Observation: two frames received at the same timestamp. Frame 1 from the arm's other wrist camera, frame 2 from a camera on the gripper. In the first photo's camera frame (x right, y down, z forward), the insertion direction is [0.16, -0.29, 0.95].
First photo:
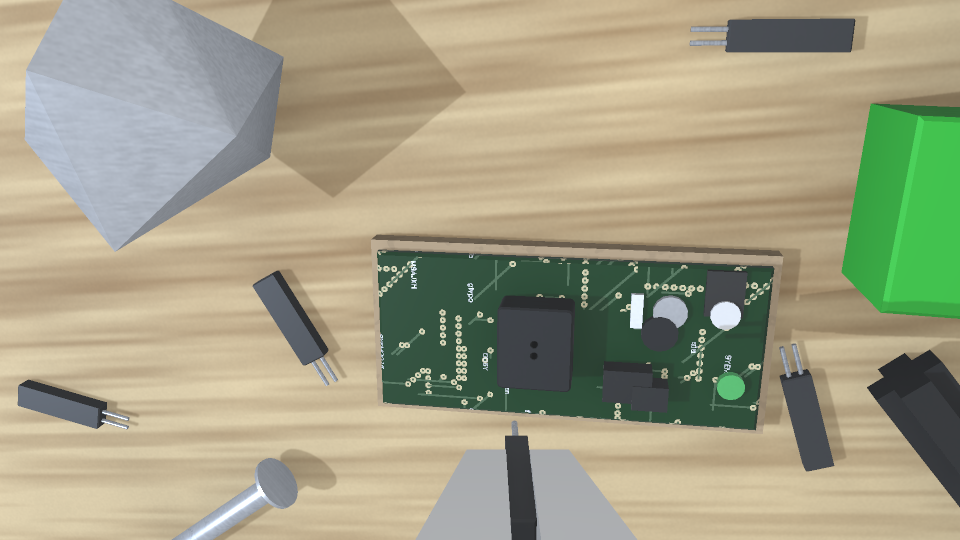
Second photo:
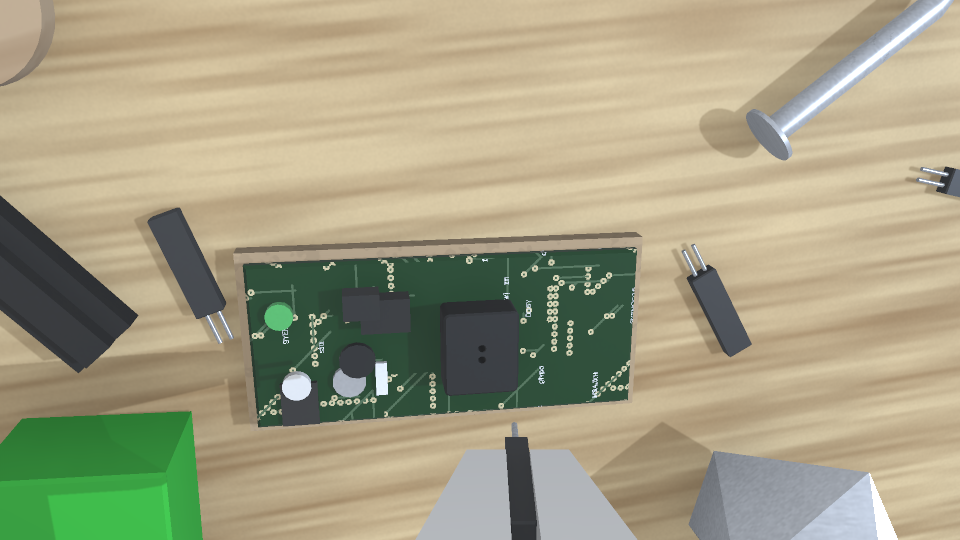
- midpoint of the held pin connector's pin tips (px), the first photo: [514, 430]
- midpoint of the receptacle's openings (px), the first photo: [534, 350]
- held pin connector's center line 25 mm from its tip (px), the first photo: [521, 519]
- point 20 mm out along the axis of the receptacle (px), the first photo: [523, 392]
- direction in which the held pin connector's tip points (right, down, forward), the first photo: [0.00, -0.29, 0.96]
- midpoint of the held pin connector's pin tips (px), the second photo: [514, 431]
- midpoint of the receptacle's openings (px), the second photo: [482, 354]
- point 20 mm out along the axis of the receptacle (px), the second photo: [498, 397]
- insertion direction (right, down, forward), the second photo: [-0.16, -0.30, 0.94]
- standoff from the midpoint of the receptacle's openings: 33.8 mm
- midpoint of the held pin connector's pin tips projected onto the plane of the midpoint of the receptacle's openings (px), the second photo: [482, 352]
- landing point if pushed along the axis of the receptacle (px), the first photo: [533, 352]
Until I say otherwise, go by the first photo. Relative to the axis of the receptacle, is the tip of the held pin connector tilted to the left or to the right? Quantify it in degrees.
left, 9°
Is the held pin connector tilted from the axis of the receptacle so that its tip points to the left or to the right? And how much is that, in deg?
left, 9°
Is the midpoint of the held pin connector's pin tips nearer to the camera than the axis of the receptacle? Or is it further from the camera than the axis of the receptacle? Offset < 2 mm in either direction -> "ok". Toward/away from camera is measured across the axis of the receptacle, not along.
ok
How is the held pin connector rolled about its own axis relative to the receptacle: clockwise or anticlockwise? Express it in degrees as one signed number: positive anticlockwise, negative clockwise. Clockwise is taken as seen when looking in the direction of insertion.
0
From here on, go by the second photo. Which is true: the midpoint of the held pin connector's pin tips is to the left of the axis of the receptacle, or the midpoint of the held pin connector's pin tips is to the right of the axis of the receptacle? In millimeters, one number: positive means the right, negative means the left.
0.3
